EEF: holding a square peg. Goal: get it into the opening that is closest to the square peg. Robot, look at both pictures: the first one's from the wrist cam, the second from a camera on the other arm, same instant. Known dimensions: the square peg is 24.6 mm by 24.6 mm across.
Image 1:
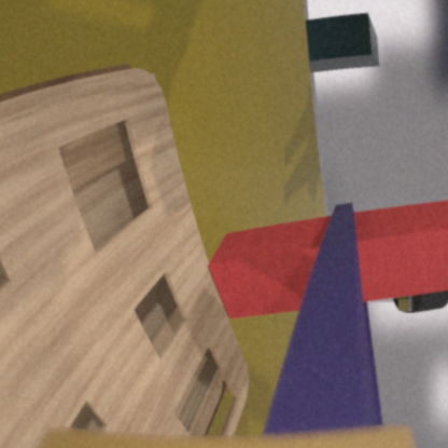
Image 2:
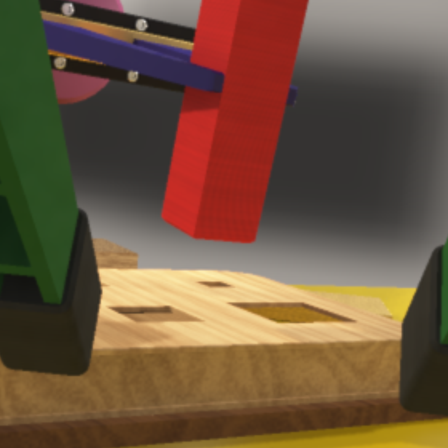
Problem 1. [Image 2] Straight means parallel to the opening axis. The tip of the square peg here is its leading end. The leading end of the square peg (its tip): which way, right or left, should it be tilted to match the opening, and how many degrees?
Right, 6°
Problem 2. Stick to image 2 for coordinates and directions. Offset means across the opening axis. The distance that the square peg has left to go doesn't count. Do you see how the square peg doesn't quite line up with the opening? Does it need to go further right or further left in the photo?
It needs to go further left.
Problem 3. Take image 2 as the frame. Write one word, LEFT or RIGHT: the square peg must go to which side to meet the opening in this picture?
LEFT
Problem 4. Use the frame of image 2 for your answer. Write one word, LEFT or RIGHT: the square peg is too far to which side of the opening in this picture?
RIGHT
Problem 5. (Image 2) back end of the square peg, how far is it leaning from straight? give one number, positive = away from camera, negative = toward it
-5°
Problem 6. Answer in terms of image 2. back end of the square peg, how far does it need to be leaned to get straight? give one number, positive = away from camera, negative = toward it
+5°
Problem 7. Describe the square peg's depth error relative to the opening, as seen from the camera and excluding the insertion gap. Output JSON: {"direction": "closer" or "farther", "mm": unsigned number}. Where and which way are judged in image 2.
{"direction": "closer", "mm": 2.8}
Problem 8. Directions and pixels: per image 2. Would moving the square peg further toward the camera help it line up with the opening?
No
